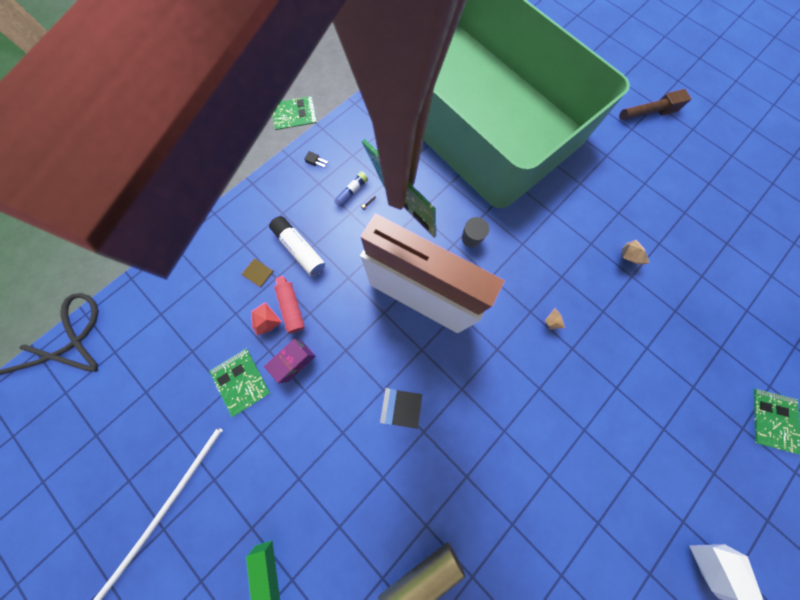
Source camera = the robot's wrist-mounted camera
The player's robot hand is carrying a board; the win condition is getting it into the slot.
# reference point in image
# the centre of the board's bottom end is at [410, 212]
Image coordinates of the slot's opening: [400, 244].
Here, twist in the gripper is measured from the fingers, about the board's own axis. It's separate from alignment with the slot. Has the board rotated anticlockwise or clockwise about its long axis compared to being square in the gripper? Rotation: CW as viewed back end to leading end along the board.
Clockwise
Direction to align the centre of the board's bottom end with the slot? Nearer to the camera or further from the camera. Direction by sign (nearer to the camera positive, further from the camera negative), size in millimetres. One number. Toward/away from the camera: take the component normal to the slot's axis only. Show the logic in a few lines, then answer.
Leading end at [410, 212], slot at [400, 244]
Gap along the axis ≈ 29.2 mm
Pushed straight in, it lands at [408, 237]
Its miss has a component of 7.4 px further from the camera
Scale that way ≈ 1.5 px/mm
Offset = 7.4 / 1.5 = 4.9 mm
=> 4.9
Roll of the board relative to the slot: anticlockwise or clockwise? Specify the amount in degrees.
Clockwise, 17°
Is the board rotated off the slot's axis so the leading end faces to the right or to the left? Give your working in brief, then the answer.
Leading end at [410, 212]
20 mm back along its center line: [406, 199]
If it were straight, that would be at [412, 188]
The difference has a component of 5.7 px to the left
At about 2.23 px/mm, that's 5.7 / 2.23 = 2.6 mm
Its back end leans asin(2.6 / 20) = 7° that way, so its leading end points to the right
=> Right
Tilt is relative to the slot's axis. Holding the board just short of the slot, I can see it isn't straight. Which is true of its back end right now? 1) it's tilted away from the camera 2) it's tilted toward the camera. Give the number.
2
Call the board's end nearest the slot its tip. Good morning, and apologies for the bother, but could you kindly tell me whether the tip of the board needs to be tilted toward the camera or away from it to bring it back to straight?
Toward
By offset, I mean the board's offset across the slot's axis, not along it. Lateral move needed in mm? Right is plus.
-4.3 mm
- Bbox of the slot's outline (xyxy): [372, 228, 429, 261]
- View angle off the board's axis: 17°
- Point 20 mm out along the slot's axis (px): [401, 229]
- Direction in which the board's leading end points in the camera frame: [0.13, -0.01, 0.99]
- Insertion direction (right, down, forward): [-0.01, 0.23, 0.97]
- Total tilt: 16°
